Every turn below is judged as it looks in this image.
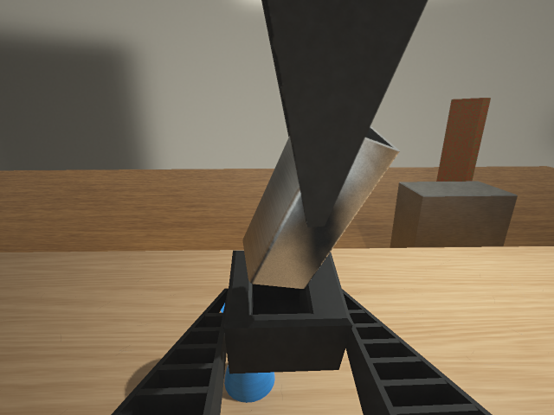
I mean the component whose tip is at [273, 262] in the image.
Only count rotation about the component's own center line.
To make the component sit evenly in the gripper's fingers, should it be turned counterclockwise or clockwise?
Clockwise
